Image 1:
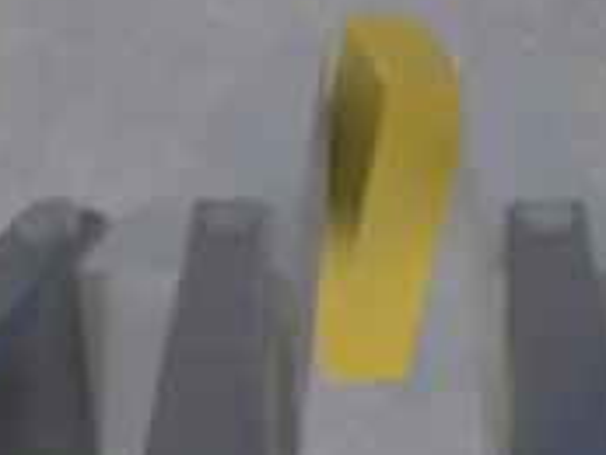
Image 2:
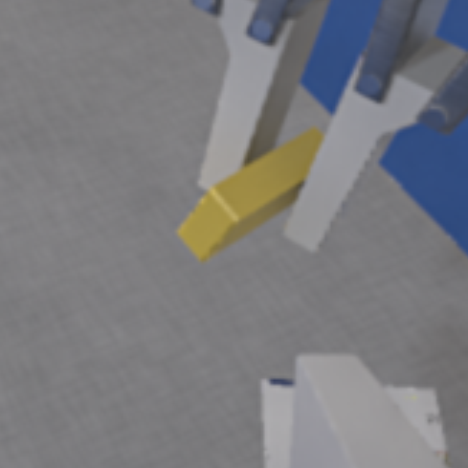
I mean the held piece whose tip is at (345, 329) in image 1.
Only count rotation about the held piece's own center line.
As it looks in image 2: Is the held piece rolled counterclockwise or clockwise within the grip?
Clockwise
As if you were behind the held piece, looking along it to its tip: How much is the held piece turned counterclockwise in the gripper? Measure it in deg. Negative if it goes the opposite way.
16
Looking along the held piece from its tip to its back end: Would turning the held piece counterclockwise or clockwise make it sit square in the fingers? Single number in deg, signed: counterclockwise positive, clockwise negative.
16
